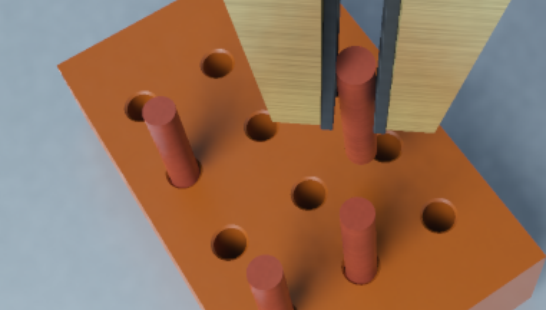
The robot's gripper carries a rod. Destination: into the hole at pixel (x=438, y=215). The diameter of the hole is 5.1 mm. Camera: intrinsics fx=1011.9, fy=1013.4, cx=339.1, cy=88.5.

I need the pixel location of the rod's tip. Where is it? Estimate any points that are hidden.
(361, 149)
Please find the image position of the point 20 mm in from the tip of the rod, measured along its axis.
(358, 110)
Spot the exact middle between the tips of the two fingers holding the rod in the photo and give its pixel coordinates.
(354, 104)
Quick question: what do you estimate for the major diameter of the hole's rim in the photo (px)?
33
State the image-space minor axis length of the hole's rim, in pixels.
31
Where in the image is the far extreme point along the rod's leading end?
(361, 134)
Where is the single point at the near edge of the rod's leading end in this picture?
(360, 164)
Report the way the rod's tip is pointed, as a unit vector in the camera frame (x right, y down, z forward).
[0.04, 0.31, 0.95]
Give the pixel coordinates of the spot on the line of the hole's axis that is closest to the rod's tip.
(441, 195)
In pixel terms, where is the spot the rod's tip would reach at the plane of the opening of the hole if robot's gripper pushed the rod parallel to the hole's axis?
(362, 171)
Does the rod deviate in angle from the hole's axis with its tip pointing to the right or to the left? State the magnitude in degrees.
0.8° left
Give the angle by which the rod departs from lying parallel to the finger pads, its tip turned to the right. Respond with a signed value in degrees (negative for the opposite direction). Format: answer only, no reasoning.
2.5
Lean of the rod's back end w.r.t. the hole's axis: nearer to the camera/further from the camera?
Nearer
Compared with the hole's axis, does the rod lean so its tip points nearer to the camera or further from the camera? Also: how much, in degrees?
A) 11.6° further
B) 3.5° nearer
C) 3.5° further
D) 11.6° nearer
A
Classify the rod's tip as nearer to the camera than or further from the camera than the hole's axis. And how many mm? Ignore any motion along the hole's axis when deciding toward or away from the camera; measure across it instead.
7.1 mm further
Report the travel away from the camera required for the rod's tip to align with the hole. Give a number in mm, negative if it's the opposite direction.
-7.1
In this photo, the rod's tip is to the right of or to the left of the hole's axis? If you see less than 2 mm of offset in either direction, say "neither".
Left
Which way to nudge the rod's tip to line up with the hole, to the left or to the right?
Right
